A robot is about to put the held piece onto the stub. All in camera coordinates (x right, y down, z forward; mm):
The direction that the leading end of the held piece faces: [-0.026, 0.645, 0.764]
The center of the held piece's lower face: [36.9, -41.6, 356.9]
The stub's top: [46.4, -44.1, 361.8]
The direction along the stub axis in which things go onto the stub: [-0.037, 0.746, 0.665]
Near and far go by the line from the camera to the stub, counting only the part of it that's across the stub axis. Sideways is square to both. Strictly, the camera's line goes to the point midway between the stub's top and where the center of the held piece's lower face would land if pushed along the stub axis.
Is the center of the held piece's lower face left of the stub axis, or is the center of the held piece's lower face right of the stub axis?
left
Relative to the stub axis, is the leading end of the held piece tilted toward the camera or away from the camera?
away
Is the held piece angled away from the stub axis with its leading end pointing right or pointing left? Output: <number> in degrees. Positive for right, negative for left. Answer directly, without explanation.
-0.7
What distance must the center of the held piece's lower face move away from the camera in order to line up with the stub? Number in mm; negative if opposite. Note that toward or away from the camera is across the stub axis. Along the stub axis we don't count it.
+6.8
